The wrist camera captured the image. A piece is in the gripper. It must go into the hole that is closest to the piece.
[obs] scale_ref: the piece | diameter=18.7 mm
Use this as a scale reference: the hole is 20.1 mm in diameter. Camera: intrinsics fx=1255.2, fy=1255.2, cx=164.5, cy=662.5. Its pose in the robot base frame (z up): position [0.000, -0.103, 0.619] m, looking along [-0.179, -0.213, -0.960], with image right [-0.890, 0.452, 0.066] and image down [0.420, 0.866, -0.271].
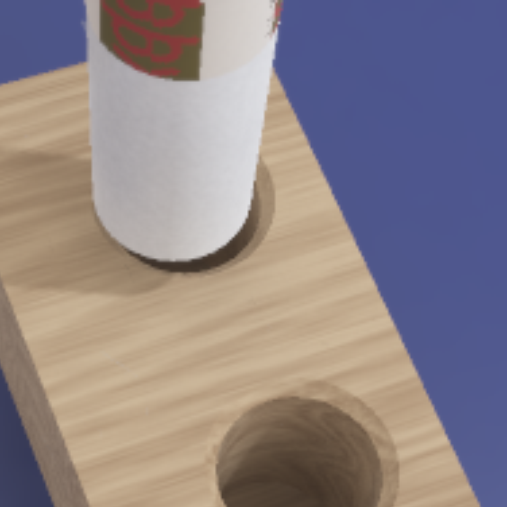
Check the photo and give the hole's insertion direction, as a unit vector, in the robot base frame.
[0.00, 0.00, -1.00]

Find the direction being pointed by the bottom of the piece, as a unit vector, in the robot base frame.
[-0.03, 0.02, -1.00]

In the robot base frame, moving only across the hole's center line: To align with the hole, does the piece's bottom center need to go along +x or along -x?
-x

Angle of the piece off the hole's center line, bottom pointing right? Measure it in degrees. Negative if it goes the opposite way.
2

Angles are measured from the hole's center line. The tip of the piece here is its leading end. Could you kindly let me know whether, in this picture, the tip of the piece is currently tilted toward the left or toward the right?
The tip is tilted toward the right.

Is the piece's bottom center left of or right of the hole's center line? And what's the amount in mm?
Left, 1.3 mm

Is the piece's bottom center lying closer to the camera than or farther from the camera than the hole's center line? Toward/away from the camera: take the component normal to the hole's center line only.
Closer

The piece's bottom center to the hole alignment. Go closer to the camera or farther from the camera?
Farther

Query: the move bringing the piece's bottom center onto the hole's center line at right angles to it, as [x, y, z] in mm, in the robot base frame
[-4.2, -4.1, 0.0]

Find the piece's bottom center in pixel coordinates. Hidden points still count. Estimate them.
[171, 197]

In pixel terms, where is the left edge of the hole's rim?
[103, 184]

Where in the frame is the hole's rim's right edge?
[262, 205]

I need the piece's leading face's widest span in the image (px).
141 px

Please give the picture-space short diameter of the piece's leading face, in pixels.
121 px

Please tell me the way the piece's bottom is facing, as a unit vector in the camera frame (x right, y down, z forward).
[-0.03, 0.27, 0.96]

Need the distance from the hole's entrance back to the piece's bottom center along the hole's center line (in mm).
7.2 mm

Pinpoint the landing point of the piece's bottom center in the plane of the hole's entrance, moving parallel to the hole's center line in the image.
[167, 233]
